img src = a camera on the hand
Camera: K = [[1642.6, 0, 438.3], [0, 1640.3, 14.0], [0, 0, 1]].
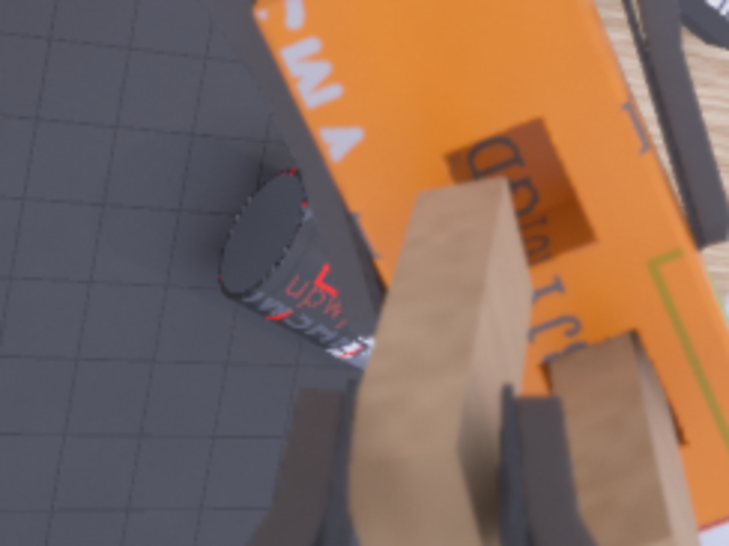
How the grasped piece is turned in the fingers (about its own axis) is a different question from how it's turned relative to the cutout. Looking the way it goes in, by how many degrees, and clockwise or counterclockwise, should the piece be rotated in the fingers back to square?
It should be rotated 15° clockwise back to square.

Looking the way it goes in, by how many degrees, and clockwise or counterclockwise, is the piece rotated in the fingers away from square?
It's rotated 15° counterclockwise away from square.

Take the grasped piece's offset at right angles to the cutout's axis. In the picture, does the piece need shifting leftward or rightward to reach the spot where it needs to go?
It needs shifting rightward.

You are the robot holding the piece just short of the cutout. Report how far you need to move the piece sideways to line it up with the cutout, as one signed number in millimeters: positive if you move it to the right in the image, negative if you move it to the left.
+4.0 mm

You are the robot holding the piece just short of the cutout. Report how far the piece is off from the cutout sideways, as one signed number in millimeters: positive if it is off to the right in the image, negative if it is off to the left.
-4.0 mm

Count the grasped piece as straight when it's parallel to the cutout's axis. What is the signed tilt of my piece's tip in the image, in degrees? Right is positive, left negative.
6°

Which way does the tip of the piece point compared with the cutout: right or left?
Right

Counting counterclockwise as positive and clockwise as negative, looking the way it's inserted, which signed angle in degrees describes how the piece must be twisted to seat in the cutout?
10°

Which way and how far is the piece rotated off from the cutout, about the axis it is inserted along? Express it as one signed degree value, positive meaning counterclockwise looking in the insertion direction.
-10°

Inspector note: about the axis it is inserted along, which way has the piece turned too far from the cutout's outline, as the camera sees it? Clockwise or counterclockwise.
clockwise

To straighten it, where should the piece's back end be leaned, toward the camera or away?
It should be leaned toward the camera.

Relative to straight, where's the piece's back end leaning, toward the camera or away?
It's leaning away from the camera.

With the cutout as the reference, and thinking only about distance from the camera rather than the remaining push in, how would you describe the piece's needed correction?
Closer to the camera
